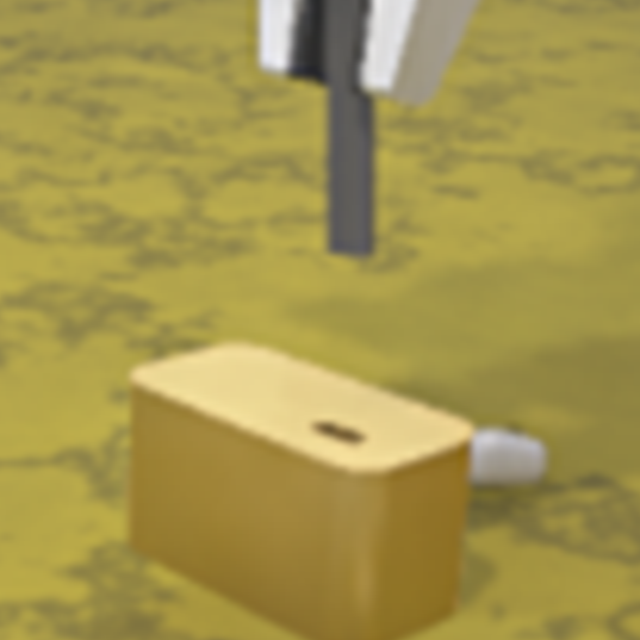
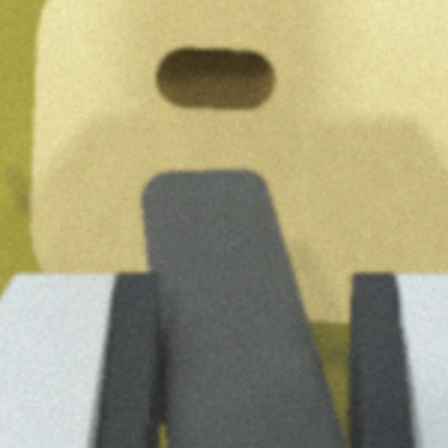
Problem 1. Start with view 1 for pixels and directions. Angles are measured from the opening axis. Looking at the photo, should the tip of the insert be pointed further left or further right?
It should be pointed further left.
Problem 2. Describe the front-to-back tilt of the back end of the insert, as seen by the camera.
Leaning away from the camera
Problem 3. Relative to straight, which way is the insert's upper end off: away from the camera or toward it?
Its upper end is off away from the camera.
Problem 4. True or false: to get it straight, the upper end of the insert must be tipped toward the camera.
True
